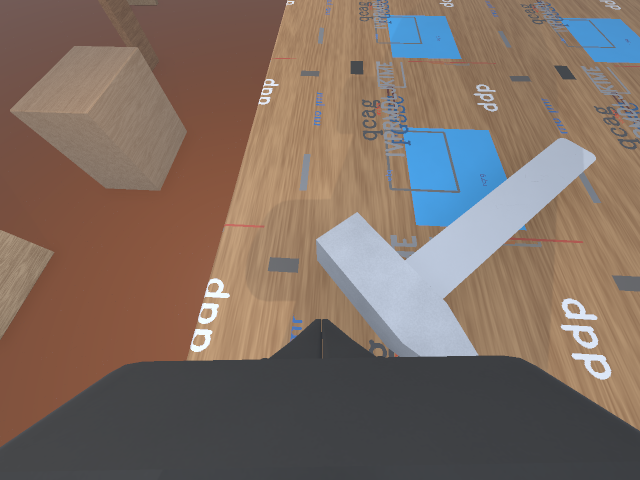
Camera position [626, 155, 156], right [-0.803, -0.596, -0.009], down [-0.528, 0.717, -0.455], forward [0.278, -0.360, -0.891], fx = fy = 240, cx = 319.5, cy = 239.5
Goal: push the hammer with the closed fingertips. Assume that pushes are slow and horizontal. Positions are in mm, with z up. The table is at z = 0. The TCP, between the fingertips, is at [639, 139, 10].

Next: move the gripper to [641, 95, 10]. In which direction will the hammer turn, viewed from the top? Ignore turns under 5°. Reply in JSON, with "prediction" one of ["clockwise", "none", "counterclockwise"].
{"prediction": "clockwise"}
